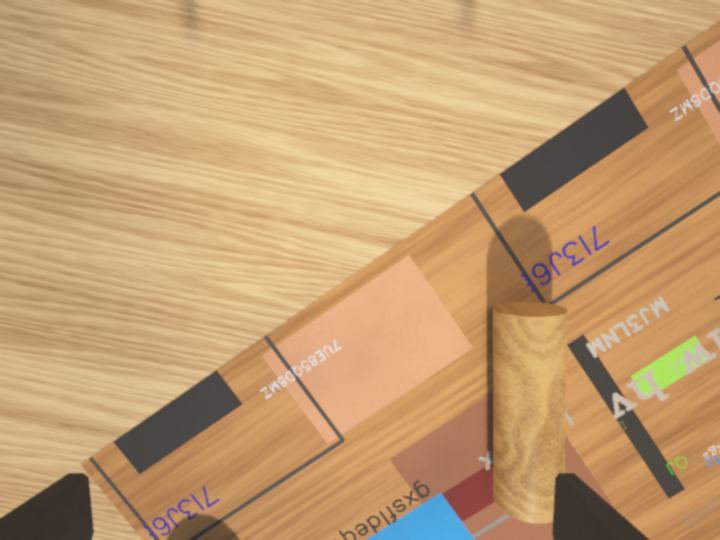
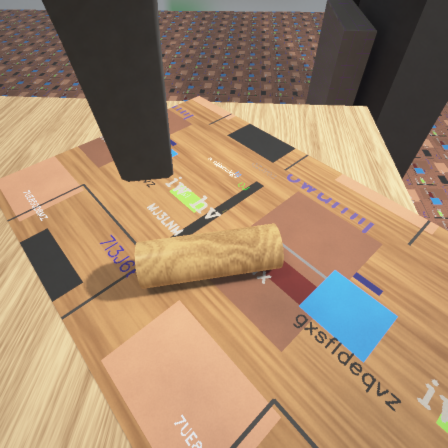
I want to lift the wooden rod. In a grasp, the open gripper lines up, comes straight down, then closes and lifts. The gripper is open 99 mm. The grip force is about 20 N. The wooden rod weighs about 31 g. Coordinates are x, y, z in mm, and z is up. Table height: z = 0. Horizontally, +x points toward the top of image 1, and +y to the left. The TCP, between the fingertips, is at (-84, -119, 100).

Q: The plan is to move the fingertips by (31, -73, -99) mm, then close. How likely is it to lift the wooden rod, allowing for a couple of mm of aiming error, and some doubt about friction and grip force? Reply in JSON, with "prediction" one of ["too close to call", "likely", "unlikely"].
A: {"prediction": "too close to call"}
